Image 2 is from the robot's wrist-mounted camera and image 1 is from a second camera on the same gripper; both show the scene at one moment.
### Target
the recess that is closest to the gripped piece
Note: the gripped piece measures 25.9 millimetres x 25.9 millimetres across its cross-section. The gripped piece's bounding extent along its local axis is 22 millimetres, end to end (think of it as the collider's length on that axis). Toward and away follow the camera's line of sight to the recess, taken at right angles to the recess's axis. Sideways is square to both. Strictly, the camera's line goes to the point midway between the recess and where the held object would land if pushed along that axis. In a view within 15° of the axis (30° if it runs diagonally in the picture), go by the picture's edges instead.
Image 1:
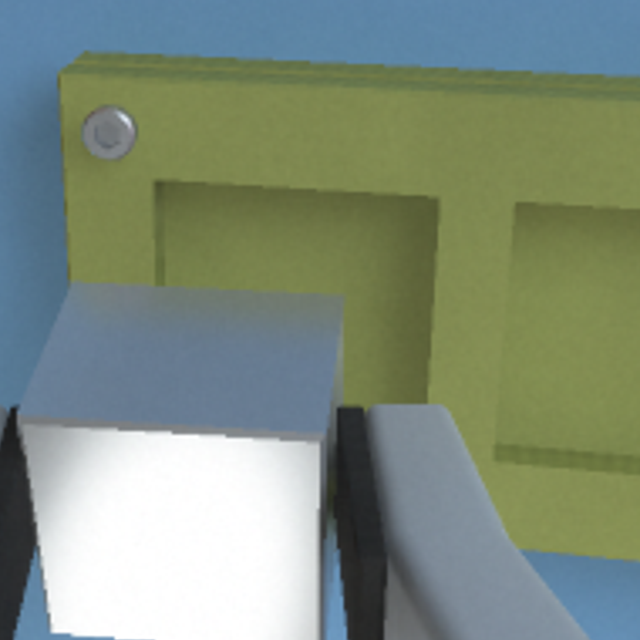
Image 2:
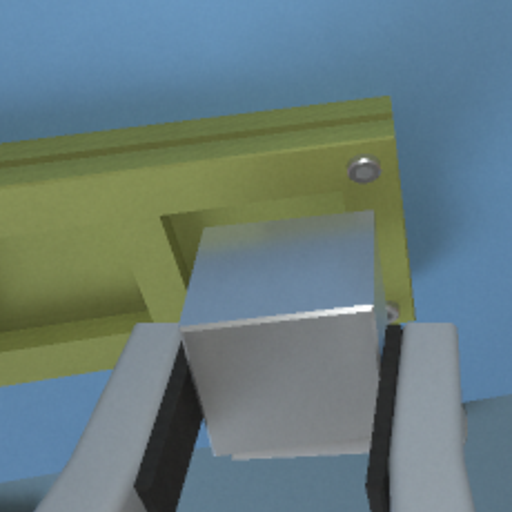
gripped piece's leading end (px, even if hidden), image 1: [213, 393]
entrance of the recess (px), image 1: [291, 320]
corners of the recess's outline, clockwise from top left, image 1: [152, 179], [440, 197], [424, 455], [159, 431]
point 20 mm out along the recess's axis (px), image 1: [257, 409]
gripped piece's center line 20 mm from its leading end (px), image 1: [179, 532]
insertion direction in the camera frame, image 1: [0.18, -0.40, 0.90]
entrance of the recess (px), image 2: [266, 259]
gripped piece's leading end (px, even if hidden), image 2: [301, 279]
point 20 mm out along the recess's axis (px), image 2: [263, 363]
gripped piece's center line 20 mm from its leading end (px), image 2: [291, 377]
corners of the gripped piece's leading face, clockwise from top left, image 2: [208, 227], [371, 210], [385, 326], [236, 344]
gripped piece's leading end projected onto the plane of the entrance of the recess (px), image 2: [301, 236]
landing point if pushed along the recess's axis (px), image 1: [230, 355]

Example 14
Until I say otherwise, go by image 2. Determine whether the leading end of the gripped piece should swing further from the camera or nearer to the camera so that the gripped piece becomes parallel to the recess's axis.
nearer

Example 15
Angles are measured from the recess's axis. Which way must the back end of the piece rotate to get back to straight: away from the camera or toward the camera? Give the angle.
Away from the camera, 10°

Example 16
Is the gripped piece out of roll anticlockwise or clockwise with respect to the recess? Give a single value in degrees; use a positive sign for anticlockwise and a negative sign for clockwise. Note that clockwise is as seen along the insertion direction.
0

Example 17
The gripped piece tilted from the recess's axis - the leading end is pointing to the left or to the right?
right

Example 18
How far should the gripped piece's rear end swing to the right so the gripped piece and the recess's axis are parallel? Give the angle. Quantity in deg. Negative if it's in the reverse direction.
5

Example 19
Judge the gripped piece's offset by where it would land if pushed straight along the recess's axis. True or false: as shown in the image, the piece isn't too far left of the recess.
True

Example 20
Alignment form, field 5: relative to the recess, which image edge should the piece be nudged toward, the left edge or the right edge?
Left edge

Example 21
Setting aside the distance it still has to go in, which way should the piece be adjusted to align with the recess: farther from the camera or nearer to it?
Farther

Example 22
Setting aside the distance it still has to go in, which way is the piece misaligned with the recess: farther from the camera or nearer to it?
Nearer

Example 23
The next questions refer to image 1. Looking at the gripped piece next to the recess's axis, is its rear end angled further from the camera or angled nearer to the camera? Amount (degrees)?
further, 9°

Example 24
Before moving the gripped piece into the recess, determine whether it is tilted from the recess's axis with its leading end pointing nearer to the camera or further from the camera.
nearer

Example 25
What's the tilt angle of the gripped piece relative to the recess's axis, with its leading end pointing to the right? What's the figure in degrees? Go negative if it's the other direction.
-6

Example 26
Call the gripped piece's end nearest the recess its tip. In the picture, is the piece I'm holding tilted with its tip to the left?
Yes
